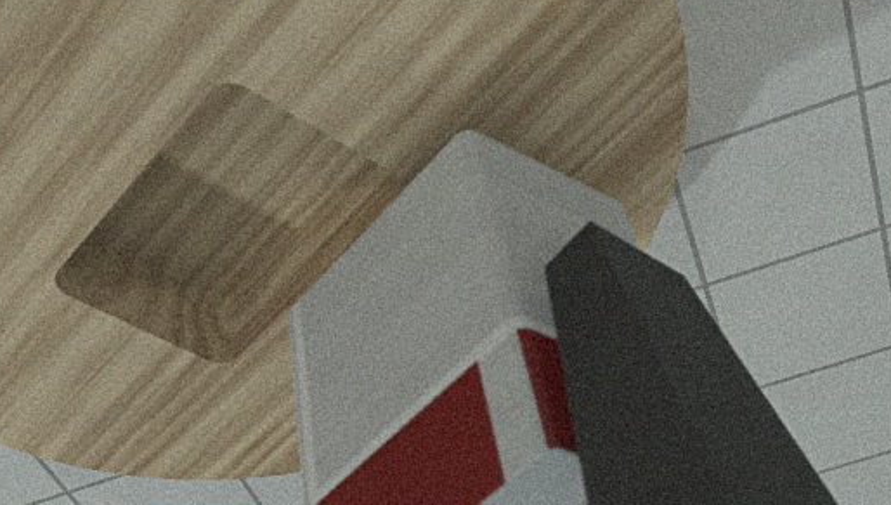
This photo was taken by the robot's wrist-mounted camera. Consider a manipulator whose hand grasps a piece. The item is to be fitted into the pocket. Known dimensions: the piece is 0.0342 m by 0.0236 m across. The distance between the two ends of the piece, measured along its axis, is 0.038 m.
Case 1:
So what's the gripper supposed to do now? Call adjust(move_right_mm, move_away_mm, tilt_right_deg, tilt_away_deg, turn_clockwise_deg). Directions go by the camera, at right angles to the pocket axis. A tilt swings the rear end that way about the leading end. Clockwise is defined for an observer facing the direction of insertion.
adjust(-25.6, -2.4, -1, -5, 3)
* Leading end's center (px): (451, 262)
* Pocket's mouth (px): (225, 235)
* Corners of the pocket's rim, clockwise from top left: (223, 74), (410, 183), (226, 369), (45, 285)
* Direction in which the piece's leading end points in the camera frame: [-0.09, -0.63, 0.77]
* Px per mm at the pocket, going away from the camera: 6.5
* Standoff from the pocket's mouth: 6 mm
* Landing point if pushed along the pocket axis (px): (442, 225)
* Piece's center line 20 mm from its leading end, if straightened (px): (482, 398)
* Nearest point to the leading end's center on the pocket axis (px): (225, 272)
